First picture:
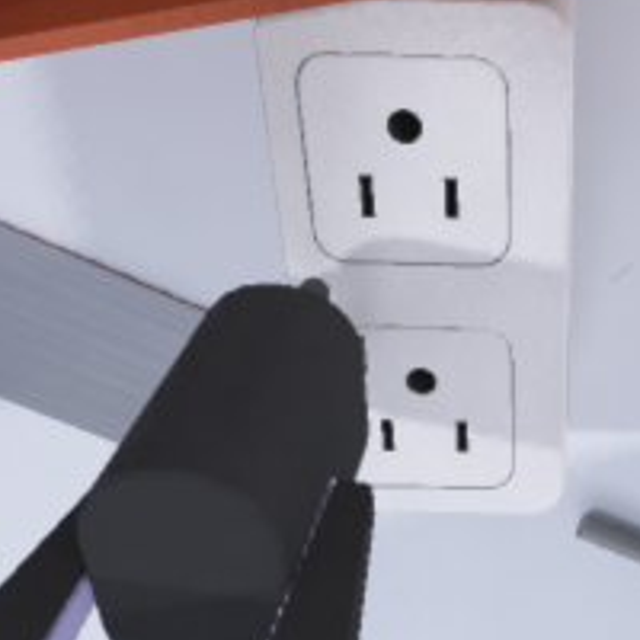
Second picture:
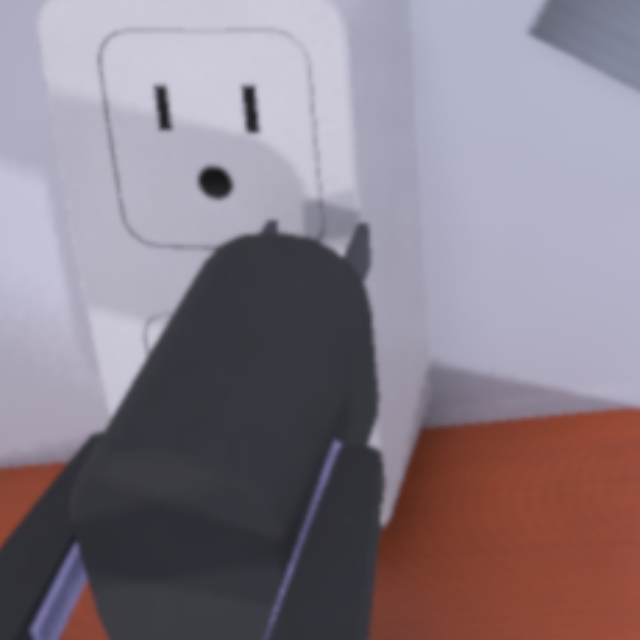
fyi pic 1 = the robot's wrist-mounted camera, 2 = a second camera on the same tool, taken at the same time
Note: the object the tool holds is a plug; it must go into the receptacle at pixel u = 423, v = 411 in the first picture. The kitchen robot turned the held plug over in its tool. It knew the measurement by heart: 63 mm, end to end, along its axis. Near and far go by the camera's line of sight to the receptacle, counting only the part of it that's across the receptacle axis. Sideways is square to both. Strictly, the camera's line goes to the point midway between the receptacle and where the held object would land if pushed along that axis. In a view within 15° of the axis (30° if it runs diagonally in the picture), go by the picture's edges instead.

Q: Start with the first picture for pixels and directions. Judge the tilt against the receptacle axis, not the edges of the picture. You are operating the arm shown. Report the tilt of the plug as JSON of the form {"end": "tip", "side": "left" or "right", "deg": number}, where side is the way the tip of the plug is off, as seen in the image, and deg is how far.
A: {"end": "tip", "side": "right", "deg": 1.9}

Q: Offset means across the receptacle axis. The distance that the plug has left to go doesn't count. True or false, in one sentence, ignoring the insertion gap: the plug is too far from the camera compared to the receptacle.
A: False, it is not too far from the camera.

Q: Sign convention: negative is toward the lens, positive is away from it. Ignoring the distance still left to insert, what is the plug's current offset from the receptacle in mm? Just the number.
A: -12.1

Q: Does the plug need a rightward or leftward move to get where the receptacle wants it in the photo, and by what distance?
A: Rightward, 20.2 mm

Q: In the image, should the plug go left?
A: No
